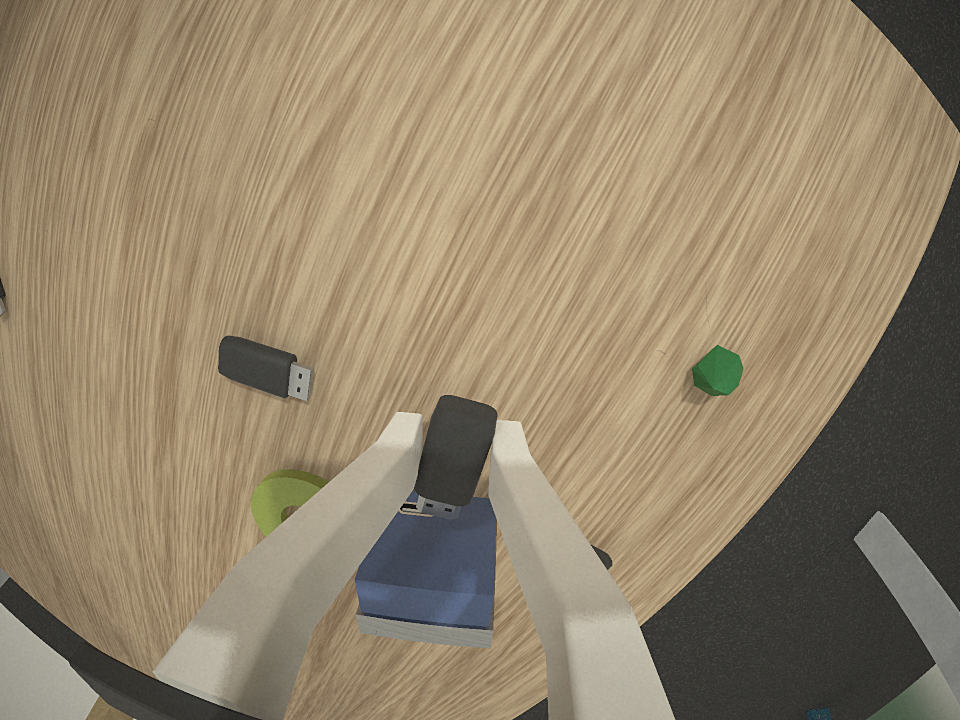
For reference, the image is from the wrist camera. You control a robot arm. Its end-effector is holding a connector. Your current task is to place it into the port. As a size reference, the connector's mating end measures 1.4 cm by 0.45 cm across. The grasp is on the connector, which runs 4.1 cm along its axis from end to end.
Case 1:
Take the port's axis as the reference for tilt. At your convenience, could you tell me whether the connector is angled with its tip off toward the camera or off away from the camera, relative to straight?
Away

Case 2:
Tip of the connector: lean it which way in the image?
Right

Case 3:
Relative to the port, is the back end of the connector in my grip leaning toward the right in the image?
Yes

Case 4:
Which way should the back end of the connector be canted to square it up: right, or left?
It should be canted left.

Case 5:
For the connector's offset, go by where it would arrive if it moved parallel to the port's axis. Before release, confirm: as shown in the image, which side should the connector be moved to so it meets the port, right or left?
Left

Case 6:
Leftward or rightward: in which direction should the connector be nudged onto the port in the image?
Leftward

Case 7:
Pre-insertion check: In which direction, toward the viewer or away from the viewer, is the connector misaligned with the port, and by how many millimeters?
Toward the viewer, 15 mm
